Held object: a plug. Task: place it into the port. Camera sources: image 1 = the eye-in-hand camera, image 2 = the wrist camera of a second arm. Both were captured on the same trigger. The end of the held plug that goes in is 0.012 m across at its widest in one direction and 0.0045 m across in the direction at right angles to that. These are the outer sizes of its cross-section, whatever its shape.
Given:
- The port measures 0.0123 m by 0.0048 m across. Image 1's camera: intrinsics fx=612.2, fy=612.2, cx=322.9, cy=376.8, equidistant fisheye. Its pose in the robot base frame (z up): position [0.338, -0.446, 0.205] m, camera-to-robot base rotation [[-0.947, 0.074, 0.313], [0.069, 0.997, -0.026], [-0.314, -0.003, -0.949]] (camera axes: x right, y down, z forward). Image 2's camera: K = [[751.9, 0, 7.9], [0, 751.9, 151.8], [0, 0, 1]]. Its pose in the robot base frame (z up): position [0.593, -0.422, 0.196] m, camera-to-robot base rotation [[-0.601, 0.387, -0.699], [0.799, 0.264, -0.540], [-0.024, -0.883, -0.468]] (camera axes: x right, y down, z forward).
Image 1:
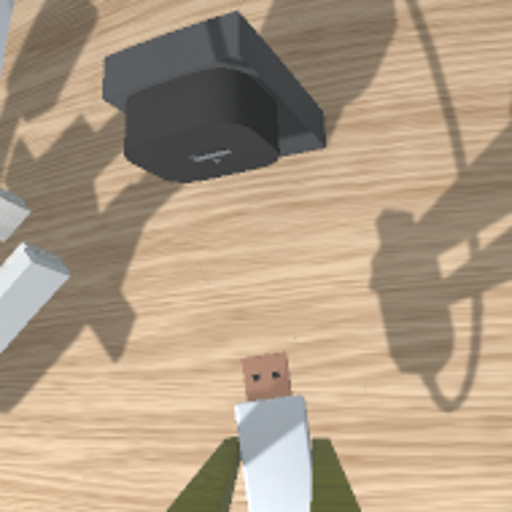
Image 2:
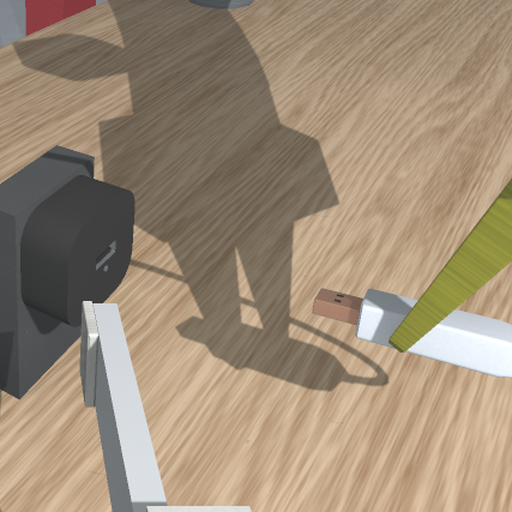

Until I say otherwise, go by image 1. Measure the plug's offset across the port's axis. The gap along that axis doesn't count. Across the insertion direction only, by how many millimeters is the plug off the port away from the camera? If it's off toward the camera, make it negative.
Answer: -7 mm
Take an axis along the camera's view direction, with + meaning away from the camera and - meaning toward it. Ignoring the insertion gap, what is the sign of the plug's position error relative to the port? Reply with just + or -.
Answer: -
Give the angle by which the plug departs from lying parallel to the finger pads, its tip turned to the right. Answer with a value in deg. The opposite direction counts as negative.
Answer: -8
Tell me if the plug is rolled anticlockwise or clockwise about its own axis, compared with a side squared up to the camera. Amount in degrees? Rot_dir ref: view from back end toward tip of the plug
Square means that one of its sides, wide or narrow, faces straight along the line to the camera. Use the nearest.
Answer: Unclear from this view: somewhere between 1° clockwise and 28° anticlockwise. A closer look or another angle would help.
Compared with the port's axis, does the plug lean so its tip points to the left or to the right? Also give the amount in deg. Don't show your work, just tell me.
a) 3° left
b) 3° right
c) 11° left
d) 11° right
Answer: a
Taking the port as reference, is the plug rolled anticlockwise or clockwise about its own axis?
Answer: clockwise
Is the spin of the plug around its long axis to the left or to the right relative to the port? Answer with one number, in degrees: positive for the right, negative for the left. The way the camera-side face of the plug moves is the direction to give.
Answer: +18
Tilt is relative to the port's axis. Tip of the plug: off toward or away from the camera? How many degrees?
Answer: Away, 5°
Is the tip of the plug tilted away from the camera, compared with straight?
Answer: Yes
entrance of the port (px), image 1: x=209, y=154
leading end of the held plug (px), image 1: x=264, y=356
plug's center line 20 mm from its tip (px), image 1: x=274, y=430
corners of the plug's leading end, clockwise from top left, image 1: x=241, y=358, x=285, y=351, x=286, y=354, x=243, y=360
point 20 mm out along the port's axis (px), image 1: x=211, y=217
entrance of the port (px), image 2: x=105, y=255
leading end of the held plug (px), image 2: x=316, y=300
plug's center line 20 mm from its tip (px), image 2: x=393, y=320
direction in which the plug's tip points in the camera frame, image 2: [-0.85, -0.18, 0.50]
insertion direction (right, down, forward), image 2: [-0.80, -0.26, 0.54]
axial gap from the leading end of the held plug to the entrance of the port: 61 mm
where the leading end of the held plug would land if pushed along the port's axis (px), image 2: x=128, y=231
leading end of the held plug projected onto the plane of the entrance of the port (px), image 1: x=252, y=143
